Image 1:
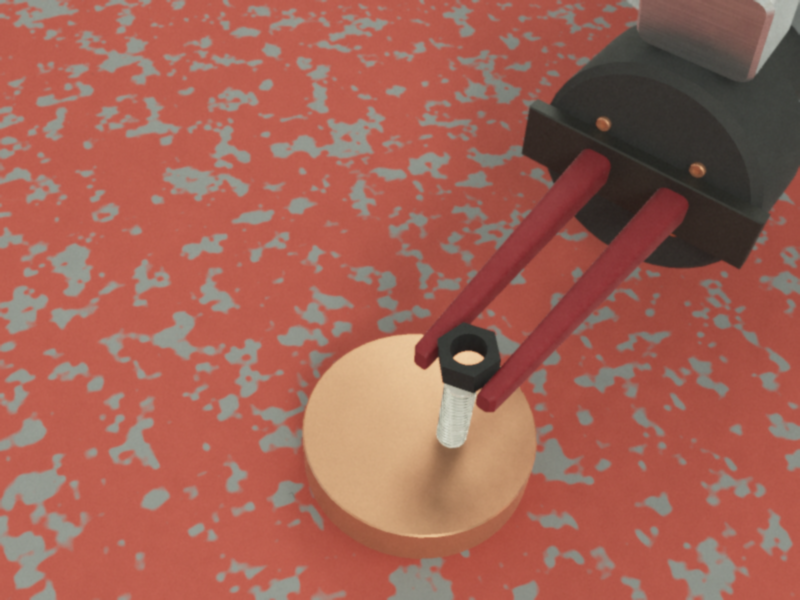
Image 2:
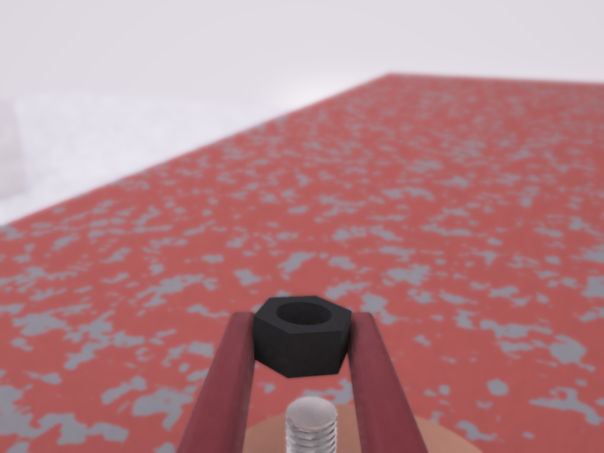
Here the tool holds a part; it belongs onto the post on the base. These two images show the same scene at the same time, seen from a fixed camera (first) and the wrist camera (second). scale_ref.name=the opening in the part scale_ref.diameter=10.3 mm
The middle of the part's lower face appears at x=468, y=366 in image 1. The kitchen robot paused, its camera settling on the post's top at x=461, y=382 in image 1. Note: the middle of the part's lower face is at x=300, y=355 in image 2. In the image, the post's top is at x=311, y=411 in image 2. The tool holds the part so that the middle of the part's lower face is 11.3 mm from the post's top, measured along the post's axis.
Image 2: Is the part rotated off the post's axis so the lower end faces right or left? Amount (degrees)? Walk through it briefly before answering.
Lower end at x=300, y=355
10 mm back along its center line: x=304, y=305
If it were straight, that would be at x=300, y=307
The difference has a component of 3.6 px right
At about 5.56 px/mm, that's 3.6 / 5.56 = 0.6 mm
Its back end leans asin(0.6 / 10) = 3° that way, so its lower end points left
Answer: left, 3°
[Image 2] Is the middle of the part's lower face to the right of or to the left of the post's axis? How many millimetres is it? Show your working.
Lower end at x=300, y=355, post at x=311, y=411
Gap along the axis ≈ 11.3 mm
Pushed straight on, it lands at x=300, y=406
Its miss has a component of 10.7 px left
Scale that way ≈ 5.25 px/mm
Offset = 10.7 / 5.25 = 2.0 mm
Answer: left, 2.0 mm
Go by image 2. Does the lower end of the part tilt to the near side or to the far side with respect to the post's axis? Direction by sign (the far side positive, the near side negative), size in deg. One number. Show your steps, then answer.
Lower end at x=300, y=355
10 mm back along its center line: x=304, y=305
If it were straight, that would be at x=300, y=307
The difference has a component of 2.5 px to the far side
At about 2.65 px/mm, that's 2.5 / 2.65 = 0.9 mm
Its back end leans asin(0.9 / 10) = 5° that way, so its lower end points to the near side
Answer: -5
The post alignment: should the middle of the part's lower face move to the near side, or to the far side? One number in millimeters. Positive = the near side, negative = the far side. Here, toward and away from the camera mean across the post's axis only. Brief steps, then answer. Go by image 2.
Image 2: lower end at x=300, y=355, post at x=311, y=411
Image 1: lower end at x=468, y=366, post at x=461, y=382
Let g be the gap along the axis, d the offset away from image 2's camera, and s the offset to the right in image 2
s ≈ -2.0 mm
In image 2 it looks 9.8 mm out along the axis: 0.79 g + 0.61 d + 0.01 s = 9.8
In image 1 it looks 4.8 mm out along the axis: 0.58 g - 0.72 d + 0.38 s = 4.8
Solving: g = 11.3 mm, d = 1.4 mm
Answer: 1.4
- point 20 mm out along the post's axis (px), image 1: x=469, y=340
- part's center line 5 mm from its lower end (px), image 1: x=468, y=356
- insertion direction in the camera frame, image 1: [-0.05, 0.65, 0.76]
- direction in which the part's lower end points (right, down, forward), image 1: [0.06, 0.62, 0.78]
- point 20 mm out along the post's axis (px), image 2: x=312, y=318
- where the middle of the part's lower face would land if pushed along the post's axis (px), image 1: x=464, y=389
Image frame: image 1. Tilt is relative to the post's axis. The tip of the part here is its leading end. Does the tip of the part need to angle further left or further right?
Further left
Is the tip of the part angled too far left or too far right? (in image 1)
Too far right
